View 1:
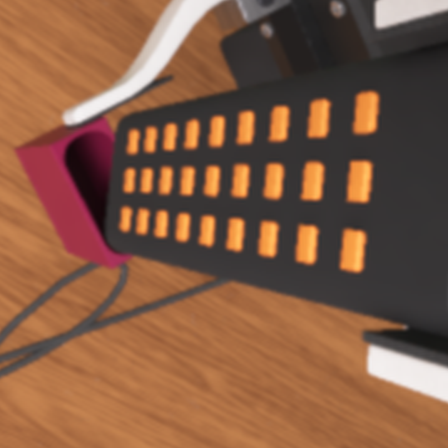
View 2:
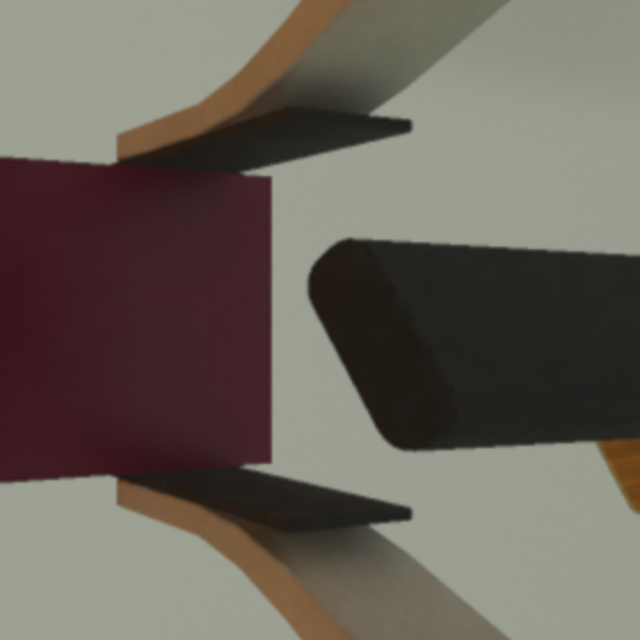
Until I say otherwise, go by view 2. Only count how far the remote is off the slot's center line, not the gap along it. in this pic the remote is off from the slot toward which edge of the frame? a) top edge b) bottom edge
b

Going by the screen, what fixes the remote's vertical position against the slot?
Bring it higher
